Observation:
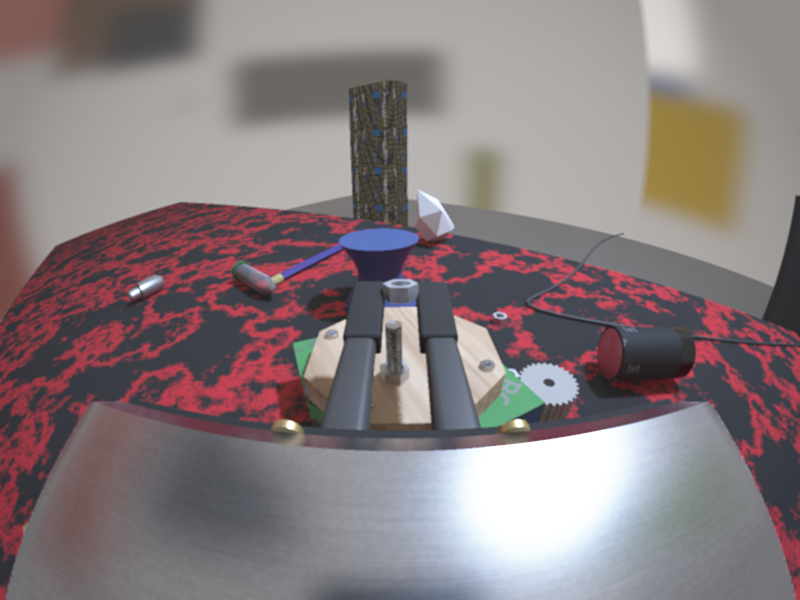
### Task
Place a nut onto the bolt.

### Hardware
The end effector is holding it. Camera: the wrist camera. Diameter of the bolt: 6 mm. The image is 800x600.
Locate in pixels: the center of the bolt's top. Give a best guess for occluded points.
(393, 324)
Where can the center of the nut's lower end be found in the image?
(400, 299)
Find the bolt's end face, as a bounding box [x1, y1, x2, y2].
[384, 319, 402, 328]
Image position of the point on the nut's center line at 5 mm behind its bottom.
(400, 283)
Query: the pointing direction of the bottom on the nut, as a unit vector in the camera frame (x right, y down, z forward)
[0.02, 0.96, 0.29]
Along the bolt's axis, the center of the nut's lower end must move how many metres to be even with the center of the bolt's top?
0.0104 m
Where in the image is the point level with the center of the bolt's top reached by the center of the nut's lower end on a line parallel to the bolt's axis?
(401, 327)
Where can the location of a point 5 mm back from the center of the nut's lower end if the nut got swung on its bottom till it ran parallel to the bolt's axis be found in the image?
(400, 284)
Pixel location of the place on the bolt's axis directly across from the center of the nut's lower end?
(392, 296)
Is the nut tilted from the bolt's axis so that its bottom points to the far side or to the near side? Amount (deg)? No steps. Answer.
near side, 9.4°
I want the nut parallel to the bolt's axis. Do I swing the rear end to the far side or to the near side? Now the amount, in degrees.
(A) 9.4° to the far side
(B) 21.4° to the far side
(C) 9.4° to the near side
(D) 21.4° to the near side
C
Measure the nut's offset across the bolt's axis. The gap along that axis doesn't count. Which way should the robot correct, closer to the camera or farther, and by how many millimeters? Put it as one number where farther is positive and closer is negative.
+2.1 mm
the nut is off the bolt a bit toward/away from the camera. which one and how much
toward, 2.1 mm
